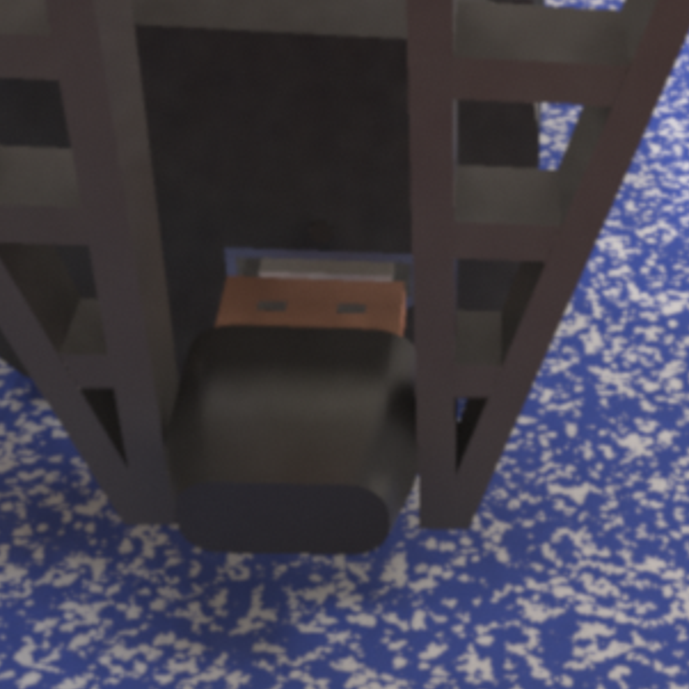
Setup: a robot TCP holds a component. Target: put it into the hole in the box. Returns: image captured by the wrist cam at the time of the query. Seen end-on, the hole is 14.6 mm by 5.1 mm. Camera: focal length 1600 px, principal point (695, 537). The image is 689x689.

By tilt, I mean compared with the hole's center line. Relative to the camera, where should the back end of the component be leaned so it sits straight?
Toward the camera
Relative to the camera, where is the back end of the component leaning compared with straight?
Away from the camera
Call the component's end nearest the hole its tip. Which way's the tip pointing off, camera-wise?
Toward the camera.
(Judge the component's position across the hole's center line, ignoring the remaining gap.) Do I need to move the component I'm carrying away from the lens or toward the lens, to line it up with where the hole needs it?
I need to move it away from the lens.
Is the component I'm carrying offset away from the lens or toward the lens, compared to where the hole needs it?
It's offset toward the lens.
